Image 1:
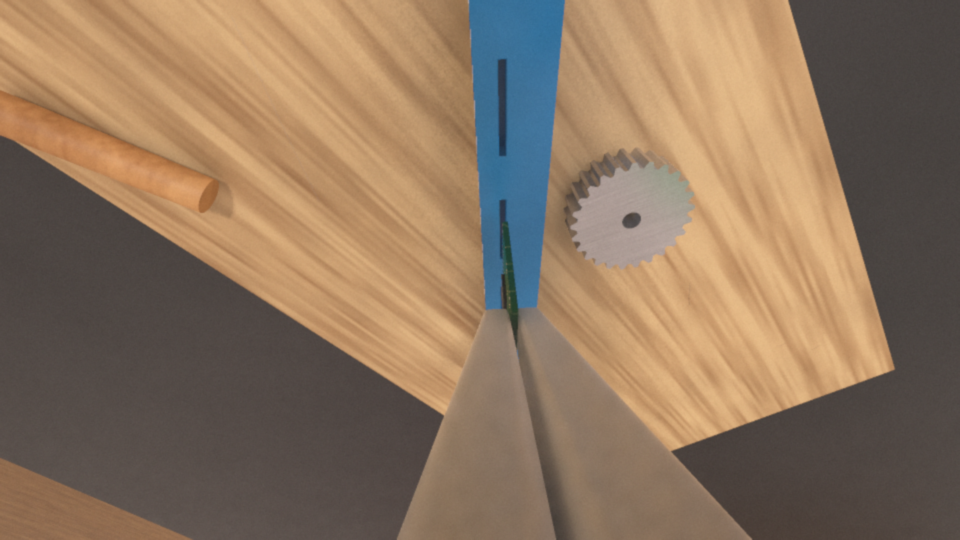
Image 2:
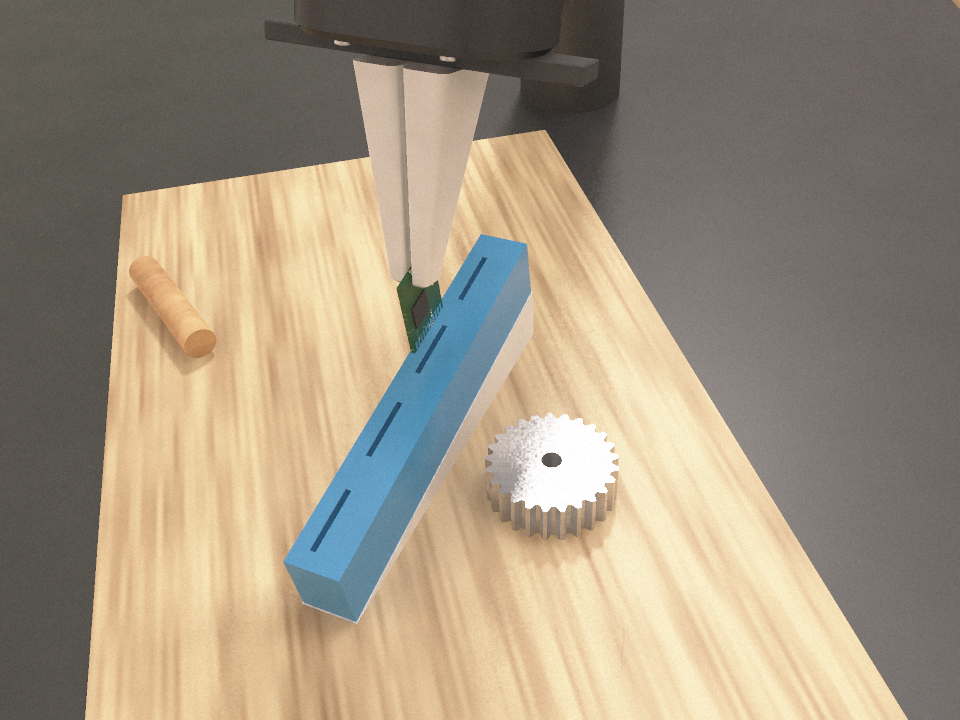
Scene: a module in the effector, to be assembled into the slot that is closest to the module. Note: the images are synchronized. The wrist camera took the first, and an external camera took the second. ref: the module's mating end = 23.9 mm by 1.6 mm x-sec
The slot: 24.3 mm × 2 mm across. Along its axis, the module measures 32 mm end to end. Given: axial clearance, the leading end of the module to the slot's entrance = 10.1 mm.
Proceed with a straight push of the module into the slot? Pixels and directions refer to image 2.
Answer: Yes. It's lined up and straight, so push it straight in.
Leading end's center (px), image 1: x=505, y=252
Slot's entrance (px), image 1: x=503, y=231
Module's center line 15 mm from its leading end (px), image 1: x=508, y=289
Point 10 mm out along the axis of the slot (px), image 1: x=505, y=252
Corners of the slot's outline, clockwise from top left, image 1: x=499, y=200, x=506, y=199, x=506, y=258, x=500, y=259
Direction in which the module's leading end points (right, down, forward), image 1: [-0.02, -0.70, 0.71]
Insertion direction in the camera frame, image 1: [-0.02, -0.70, 0.71]
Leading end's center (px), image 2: x=427, y=329
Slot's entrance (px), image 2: x=431, y=348
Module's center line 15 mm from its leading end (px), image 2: x=421, y=300
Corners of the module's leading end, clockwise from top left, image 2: x=439, y=306, x=443, y=307, x=415, y=354, x=411, y=353
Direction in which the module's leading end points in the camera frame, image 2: [0.10, 0.65, 0.75]
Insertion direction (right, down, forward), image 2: [0.10, 0.65, 0.75]
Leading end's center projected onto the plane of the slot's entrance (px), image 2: x=431, y=348
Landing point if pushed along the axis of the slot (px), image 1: x=503, y=231
